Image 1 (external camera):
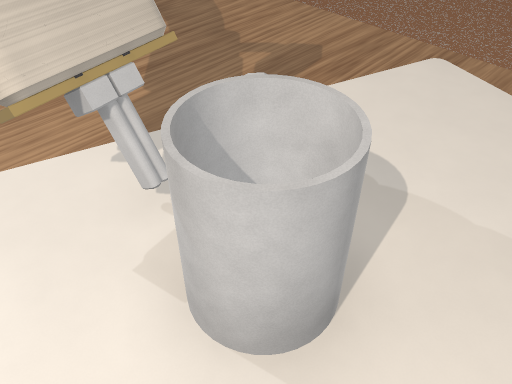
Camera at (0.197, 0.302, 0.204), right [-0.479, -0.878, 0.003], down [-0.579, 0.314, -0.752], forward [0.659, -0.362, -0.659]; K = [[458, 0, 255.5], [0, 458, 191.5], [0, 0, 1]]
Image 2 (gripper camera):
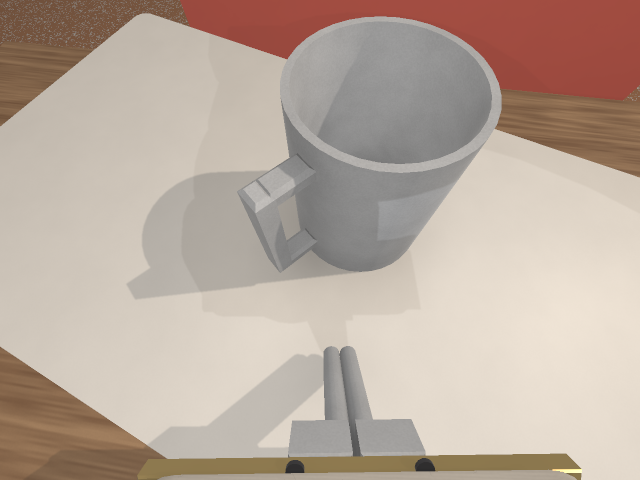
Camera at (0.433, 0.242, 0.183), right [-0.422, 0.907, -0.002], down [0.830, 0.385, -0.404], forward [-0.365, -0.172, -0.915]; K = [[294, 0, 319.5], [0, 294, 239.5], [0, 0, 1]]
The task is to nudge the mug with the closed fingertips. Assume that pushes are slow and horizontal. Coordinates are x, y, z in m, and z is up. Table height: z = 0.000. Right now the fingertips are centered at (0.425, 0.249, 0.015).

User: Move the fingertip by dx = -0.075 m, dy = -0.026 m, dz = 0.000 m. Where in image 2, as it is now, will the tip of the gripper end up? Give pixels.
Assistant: (348, 226)

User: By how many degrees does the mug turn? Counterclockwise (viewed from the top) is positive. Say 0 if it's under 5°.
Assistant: 0
